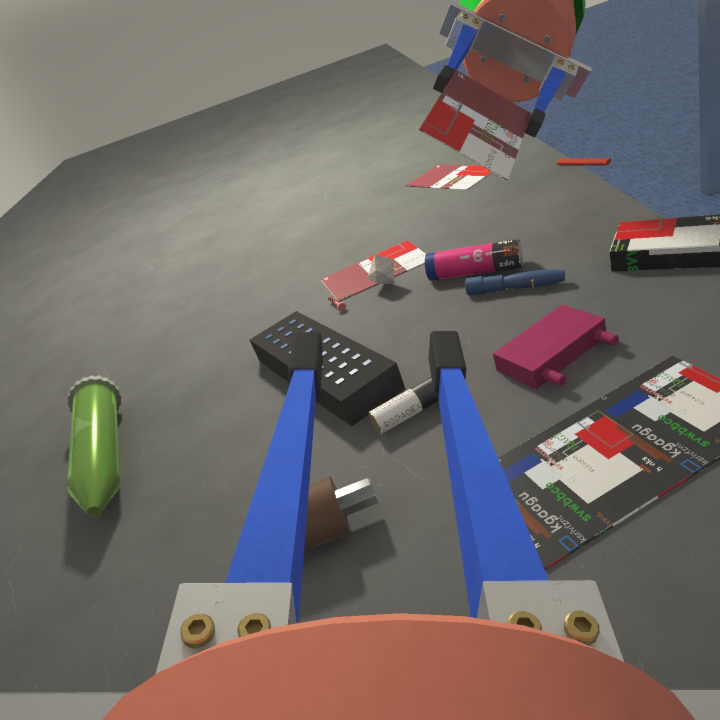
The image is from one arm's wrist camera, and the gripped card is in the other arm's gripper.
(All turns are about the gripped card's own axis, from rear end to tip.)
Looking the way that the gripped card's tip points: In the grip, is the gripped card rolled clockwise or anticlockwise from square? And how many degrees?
4 degrees anticlockwise
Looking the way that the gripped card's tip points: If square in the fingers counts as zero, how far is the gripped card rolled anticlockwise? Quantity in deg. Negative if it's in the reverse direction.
4
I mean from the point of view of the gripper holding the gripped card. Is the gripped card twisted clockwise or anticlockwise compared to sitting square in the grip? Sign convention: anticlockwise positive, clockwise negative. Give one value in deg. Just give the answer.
4
